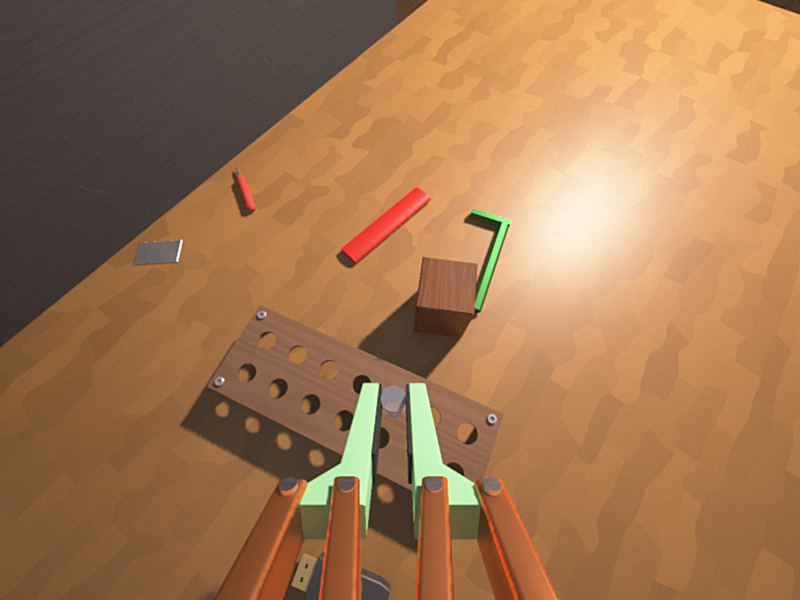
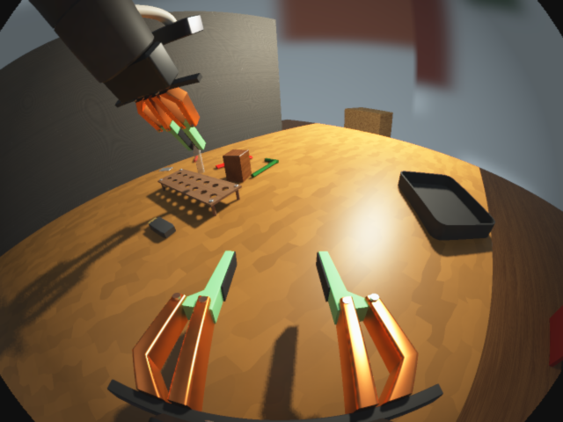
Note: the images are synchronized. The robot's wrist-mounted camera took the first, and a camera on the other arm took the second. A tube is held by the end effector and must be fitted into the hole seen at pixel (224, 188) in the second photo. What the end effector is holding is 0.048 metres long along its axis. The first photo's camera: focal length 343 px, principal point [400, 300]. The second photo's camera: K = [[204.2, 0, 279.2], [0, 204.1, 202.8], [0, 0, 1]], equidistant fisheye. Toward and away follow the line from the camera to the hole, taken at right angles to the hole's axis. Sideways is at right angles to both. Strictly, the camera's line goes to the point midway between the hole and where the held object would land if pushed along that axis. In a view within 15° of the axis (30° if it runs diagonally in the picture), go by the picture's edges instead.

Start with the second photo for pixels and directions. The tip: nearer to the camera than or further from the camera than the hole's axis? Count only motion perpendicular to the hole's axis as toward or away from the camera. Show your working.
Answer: Tip at [201, 172], hole at [224, 188]
Gap along the axis ≈ 20.1 mm
Pushed straight in, it lands at [204, 184]
Its miss has a component of 8.9 px further from the camera
Scale that way ≈ 0.29 px/mm
Offset = 8.9 / 0.29 = 30.7 mm
=> Further
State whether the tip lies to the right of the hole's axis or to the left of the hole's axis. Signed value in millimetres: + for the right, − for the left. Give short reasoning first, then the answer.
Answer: Tip at [201, 172], hole at [224, 188]
Gap along the axis ≈ 20.1 mm
Pushed straight in, it lands at [204, 184]
Its miss has a component of 19.1 px to the left
Scale that way ≈ 0.68 px/mm
Offset = 19.1 / 0.68 = 28.1 mm
=> -28.1
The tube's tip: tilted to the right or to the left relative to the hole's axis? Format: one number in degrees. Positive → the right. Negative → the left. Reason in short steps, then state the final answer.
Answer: Tip at [201, 172]
30 mm back along its center line: [197, 153]
If it were straight, that would be at [197, 153]
The difference has a component of 0.2 px to the right
At about 0.69 px/mm, that's 0.2 / 0.69 = 0.3 mm
Its tail end leans asin(0.3 / 30) = 1° that way, so its tip points to the left
=> -1
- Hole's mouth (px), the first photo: [467, 433]
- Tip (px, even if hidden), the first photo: [395, 408]
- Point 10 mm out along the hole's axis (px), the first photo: [470, 433]
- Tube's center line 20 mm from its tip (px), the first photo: [394, 405]
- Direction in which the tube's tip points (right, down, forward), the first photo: [0.00, 0.38, 0.93]
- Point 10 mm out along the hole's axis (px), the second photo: [223, 182]
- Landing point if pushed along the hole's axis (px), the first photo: [396, 411]
